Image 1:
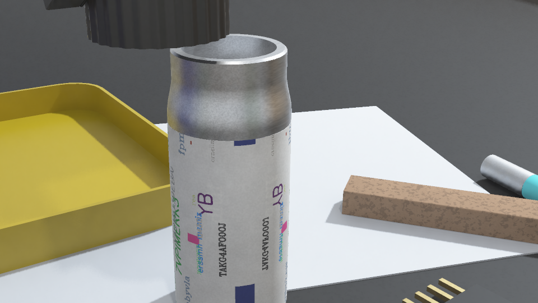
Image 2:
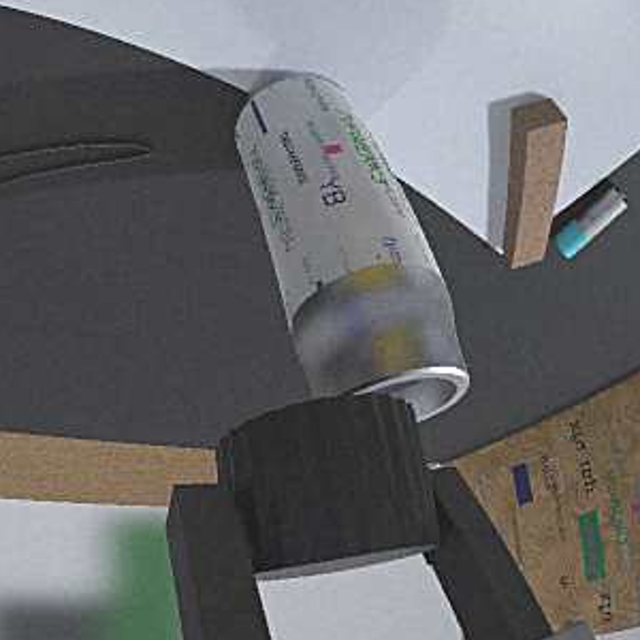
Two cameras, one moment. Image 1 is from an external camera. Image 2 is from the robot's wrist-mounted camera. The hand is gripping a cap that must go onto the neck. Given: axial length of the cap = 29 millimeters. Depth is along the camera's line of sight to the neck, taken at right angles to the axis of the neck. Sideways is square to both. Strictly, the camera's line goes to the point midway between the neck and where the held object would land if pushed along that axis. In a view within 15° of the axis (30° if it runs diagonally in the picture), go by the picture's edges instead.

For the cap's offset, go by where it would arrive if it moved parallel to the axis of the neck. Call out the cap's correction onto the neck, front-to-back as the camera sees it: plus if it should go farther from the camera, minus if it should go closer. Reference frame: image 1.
+11 mm
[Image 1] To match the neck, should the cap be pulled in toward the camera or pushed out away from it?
Pushed out
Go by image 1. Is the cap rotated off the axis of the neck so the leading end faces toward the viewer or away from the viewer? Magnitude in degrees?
toward, 1 degree
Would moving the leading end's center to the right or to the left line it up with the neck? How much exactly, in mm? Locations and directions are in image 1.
right, 24 mm
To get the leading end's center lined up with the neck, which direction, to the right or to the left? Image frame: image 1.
right
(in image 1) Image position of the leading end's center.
[159, 33]
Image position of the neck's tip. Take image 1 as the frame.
[228, 46]
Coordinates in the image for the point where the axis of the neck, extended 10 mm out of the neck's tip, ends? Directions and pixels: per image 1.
[228, 18]
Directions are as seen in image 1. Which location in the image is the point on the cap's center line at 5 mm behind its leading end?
[158, 18]
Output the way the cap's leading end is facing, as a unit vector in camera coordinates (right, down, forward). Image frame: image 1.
[0.00, 0.93, 0.37]
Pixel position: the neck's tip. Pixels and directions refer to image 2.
[395, 407]
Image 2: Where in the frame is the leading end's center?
[315, 437]
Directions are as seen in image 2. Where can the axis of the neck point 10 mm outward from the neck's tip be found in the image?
[403, 445]
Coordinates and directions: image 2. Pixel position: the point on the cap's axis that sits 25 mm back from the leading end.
[332, 547]
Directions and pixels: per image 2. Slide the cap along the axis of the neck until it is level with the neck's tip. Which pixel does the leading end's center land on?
[310, 406]
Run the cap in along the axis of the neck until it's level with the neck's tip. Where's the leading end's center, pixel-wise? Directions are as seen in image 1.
[160, 55]
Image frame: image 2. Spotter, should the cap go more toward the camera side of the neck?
No
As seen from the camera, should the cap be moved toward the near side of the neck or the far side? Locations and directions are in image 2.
far
